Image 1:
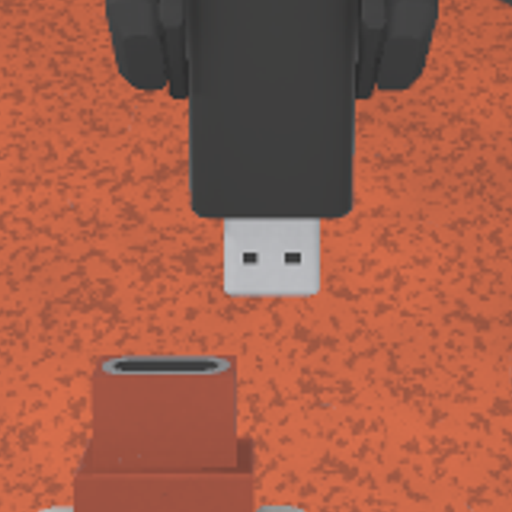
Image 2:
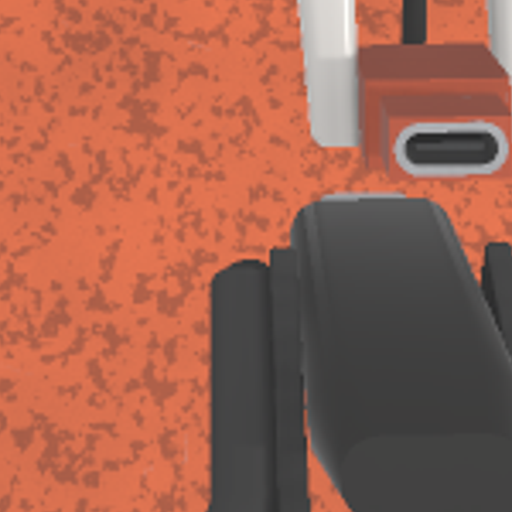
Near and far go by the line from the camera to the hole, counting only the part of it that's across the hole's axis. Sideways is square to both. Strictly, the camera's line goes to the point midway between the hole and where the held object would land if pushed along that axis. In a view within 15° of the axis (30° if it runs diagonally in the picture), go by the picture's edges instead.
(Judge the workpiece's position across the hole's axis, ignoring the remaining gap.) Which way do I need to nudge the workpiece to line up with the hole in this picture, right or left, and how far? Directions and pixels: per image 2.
Right, 9.6 mm
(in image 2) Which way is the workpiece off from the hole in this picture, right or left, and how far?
Left, 9.6 mm
